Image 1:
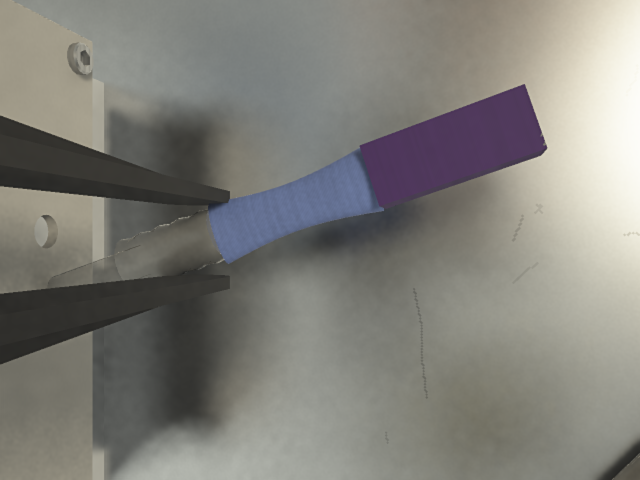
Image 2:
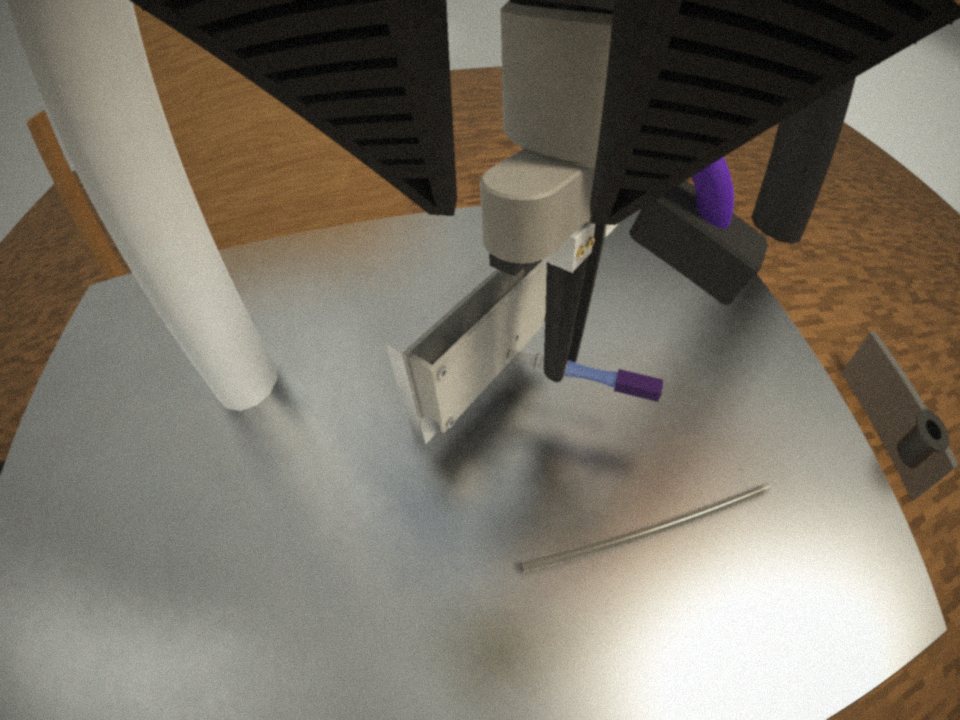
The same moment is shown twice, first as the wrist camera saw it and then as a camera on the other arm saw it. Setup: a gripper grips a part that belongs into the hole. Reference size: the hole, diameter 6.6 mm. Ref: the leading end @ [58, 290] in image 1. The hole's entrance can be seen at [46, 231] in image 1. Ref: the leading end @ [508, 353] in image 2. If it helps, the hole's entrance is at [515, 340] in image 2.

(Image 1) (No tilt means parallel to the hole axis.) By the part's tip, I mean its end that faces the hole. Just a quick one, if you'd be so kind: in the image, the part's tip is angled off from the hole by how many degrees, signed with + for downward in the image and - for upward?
+18°
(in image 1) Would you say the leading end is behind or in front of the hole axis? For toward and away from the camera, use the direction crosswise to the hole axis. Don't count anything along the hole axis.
Behind
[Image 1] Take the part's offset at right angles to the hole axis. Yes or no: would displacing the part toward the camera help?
Yes
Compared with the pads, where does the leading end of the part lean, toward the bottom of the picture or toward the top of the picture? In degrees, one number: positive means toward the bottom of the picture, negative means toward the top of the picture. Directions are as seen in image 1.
+18
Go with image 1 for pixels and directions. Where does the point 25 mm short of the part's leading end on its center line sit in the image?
[169, 251]
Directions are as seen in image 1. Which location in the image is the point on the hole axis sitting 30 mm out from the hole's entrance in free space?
[187, 231]
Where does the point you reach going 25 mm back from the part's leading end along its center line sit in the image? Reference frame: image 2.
[549, 363]
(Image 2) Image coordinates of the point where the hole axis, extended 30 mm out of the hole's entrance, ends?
[558, 362]
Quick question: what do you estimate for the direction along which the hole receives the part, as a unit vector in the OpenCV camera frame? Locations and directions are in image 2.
[-0.80, -0.44, 0.42]
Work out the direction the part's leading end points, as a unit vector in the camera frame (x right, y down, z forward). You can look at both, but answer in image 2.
[-0.94, -0.23, 0.23]
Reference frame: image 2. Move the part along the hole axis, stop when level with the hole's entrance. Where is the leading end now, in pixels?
[504, 352]
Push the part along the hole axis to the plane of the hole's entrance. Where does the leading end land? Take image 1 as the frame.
[47, 290]
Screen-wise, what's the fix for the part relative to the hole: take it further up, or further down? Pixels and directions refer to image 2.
Take it further up on the screen.
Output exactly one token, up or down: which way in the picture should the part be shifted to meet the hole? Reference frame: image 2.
up
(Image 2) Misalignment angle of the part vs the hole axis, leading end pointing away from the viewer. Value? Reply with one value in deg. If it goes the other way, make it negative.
-12
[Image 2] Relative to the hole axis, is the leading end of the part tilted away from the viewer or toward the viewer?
Toward
